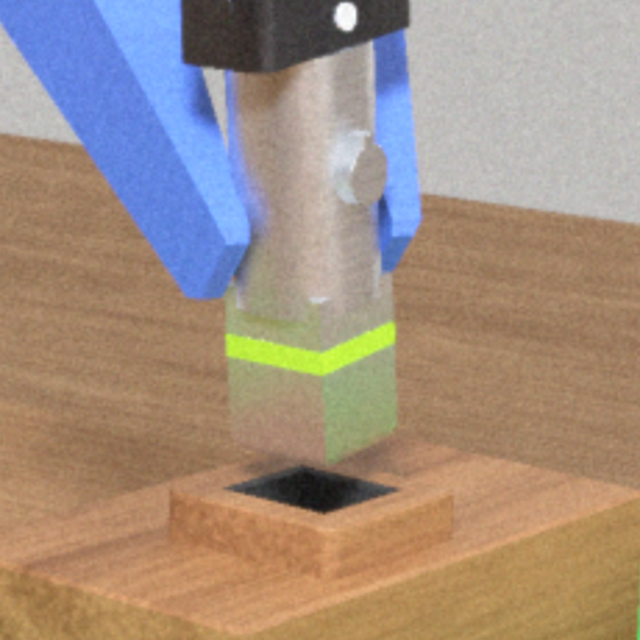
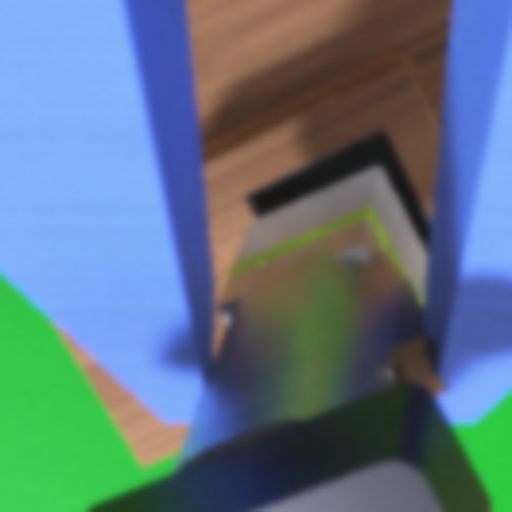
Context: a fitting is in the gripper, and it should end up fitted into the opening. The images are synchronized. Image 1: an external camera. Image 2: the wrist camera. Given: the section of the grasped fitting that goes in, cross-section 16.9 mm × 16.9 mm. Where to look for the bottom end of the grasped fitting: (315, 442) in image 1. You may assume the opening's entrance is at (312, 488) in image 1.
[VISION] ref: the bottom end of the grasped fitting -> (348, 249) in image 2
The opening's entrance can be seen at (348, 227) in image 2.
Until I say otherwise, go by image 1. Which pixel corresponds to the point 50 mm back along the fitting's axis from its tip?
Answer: (300, 102)

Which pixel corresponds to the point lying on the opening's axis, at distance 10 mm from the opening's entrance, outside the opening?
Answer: (315, 421)

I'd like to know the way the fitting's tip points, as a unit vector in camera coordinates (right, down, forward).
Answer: [0.06, 0.95, 0.30]

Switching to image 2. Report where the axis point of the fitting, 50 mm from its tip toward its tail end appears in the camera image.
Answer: (295, 468)

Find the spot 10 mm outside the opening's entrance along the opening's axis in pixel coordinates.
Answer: (349, 256)

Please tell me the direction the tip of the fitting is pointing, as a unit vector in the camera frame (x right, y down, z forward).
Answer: [0.11, -0.45, 0.89]

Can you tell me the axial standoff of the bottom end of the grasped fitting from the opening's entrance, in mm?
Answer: 7.0 mm

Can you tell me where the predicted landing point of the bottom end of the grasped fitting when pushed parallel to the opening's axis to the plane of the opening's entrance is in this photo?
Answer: (347, 229)

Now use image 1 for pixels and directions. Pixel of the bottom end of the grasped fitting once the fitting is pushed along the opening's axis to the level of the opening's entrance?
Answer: (313, 489)

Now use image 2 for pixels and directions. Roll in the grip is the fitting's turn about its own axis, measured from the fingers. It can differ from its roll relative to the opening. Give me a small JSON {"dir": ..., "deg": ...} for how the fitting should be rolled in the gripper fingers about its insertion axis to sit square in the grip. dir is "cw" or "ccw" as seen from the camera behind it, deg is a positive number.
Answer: {"dir": "cw", "deg": 27.4}

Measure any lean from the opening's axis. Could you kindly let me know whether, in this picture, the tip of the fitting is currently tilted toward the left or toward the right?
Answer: The tip is tilted toward the right.

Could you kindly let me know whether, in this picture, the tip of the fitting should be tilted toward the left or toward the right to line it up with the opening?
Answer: The tip should be tilted toward the left.

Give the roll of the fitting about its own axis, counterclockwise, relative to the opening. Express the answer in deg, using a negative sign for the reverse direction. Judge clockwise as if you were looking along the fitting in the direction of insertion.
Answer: 0.2

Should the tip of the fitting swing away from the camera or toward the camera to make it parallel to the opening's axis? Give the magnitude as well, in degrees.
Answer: Away, 3.0°
